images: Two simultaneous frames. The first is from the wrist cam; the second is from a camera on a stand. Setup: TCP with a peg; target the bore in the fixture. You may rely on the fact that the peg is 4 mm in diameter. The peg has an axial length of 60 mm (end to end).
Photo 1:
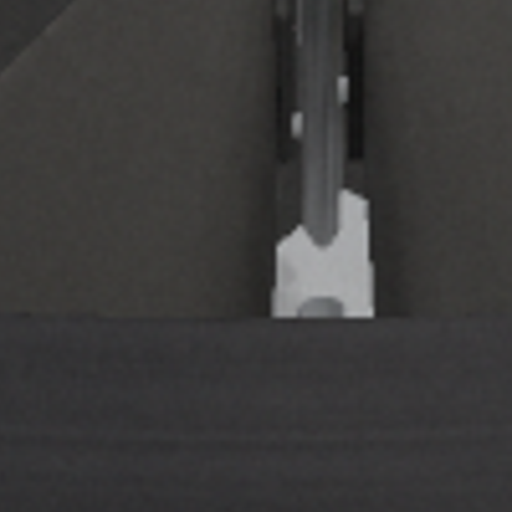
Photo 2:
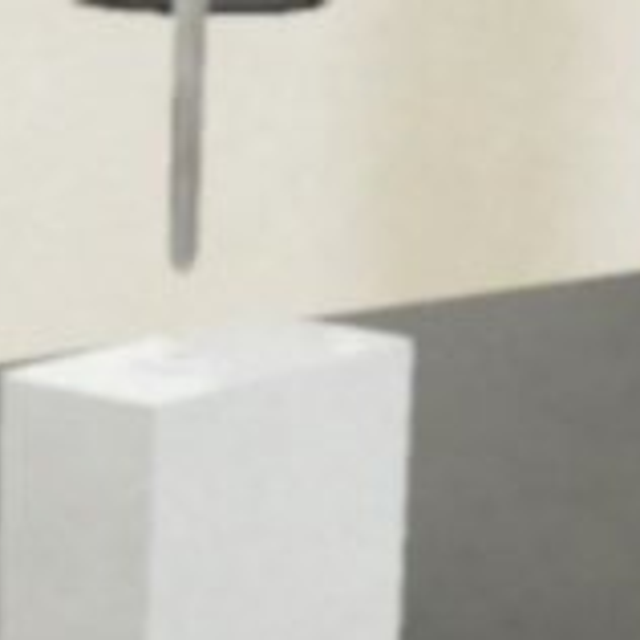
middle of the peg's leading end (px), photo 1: (322, 242)
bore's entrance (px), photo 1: (322, 312)
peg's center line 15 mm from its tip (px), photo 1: (320, 131)
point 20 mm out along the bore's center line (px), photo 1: (319, 174)
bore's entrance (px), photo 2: (181, 356)
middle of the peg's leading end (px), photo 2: (182, 272)
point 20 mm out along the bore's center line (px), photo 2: (186, 191)
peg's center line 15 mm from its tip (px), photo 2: (186, 148)
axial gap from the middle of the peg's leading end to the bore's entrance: 0.0103 m
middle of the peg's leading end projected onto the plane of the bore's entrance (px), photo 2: (179, 356)
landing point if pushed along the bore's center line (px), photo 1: (323, 309)

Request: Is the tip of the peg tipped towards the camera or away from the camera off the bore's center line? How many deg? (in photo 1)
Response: 0.0°
